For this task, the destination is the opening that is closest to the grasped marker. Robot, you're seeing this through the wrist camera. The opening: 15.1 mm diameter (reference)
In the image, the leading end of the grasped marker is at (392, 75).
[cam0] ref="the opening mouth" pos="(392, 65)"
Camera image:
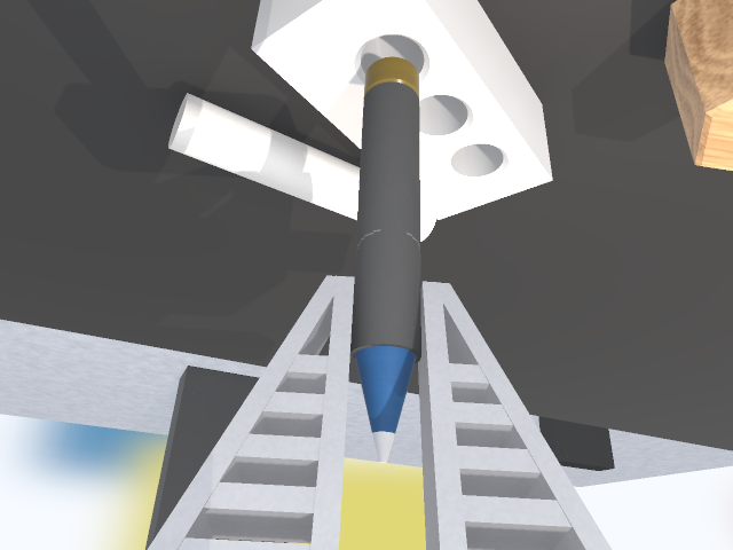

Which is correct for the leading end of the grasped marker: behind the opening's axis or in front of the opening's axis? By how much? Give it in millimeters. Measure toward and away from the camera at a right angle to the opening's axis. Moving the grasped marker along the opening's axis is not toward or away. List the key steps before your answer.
Leading end at (392, 75), opening at (392, 65)
Gap along the axis ≈ 2.4 mm
Pushed straight in, it lands at (392, 68)
Its miss has a component of 2.8 px away from the viewer
Scale that way ≈ 3.36 px/mm
Offset = 2.8 / 3.36 = 0.8 mm
=> 0.8 mm behind
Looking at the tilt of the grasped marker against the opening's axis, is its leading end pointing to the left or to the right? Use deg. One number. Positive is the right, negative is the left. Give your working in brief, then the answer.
Leading end at (392, 75)
50 mm back along its center line: (387, 260)
If it were straight, that would be at (386, 260)
The difference has a component of 0.8 px to the right
At about 5.16 px/mm, that's 0.8 / 5.16 = 0.2 mm
Its tail end leans asin(0.2 / 50) = 0° that way
=> 0
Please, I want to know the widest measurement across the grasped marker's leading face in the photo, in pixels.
45
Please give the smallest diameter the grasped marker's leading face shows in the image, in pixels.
35
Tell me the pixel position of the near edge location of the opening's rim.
(392, 38)
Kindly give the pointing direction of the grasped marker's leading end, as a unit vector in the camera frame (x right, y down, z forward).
[0.04, -0.88, 0.47]
